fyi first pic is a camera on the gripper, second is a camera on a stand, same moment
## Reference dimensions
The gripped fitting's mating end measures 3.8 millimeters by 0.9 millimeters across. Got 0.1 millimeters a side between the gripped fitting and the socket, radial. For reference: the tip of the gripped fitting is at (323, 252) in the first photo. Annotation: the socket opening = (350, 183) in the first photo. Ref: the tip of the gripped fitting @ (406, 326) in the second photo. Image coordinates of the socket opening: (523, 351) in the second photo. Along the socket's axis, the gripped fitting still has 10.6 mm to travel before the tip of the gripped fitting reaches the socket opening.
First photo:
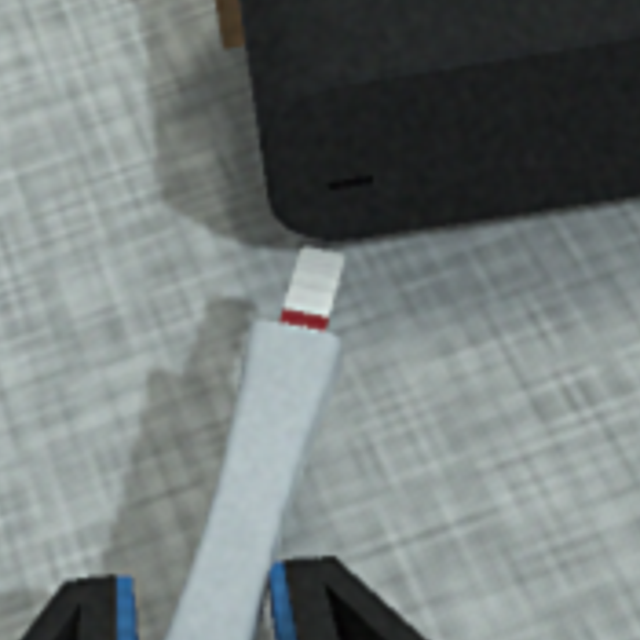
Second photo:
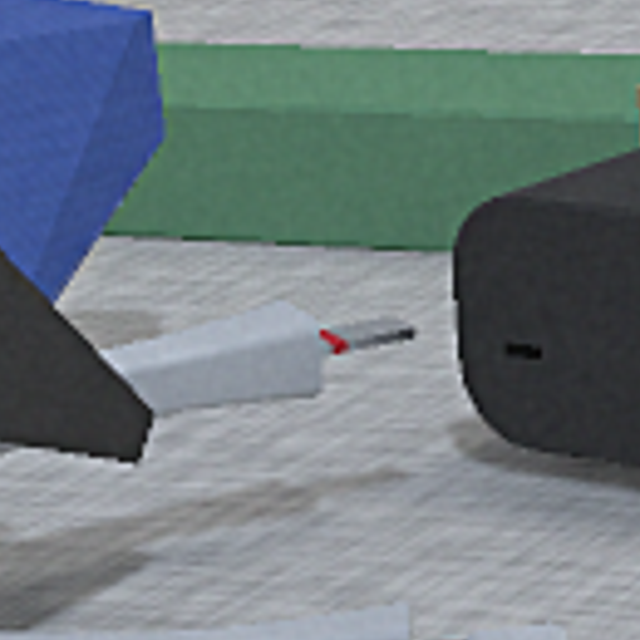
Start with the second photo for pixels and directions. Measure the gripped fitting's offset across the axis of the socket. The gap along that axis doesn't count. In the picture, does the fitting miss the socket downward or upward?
It misses upward in the picture.
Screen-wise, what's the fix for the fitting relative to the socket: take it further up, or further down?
Take it further down on the screen.
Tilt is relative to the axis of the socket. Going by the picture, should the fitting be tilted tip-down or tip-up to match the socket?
tip-up
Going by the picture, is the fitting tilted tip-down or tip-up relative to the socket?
tip-down
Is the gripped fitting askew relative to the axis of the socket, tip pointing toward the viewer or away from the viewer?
Toward
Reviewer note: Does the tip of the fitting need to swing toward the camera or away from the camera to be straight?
The tip needs to swing 19.3° away from the camera.
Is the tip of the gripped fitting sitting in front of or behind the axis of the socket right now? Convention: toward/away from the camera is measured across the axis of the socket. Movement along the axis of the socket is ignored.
Behind
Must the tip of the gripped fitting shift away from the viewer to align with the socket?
No
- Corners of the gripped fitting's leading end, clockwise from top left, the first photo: (305, 246), (342, 253), (342, 258), (305, 251)
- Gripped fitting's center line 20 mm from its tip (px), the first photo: (265, 454)
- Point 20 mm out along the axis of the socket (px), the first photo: (384, 366)
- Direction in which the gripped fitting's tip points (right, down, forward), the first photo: [0.30, -0.81, 0.51]
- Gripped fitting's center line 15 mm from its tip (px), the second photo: (246, 359)
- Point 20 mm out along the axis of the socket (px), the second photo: (369, 408)
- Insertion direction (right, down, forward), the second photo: [0.71, -0.20, 0.67]
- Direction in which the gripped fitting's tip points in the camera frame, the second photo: [0.91, -0.16, 0.38]
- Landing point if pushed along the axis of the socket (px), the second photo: (486, 297)
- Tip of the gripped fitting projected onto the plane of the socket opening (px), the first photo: (308, 158)
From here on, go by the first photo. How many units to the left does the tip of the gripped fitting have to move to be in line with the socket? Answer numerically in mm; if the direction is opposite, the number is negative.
-3
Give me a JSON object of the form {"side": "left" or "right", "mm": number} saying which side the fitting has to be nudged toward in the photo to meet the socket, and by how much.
{"side": "right", "mm": 3}
